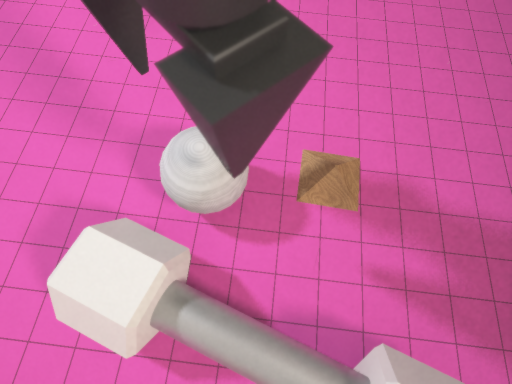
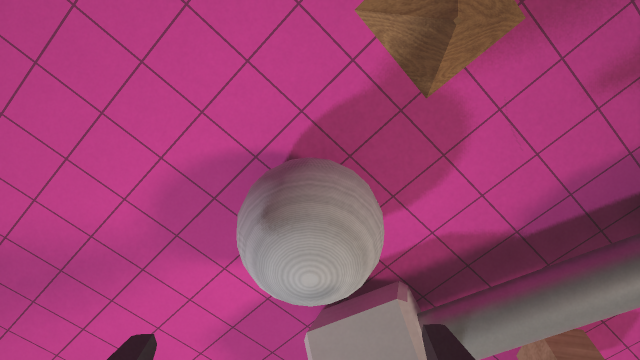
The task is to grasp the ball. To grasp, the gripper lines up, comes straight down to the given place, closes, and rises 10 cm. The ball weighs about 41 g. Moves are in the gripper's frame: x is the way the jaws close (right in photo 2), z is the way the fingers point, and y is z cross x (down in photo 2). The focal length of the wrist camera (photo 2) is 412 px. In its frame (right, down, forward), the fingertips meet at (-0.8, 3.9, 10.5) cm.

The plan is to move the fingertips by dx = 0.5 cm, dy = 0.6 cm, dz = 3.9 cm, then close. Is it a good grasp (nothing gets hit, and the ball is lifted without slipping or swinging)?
Yes.
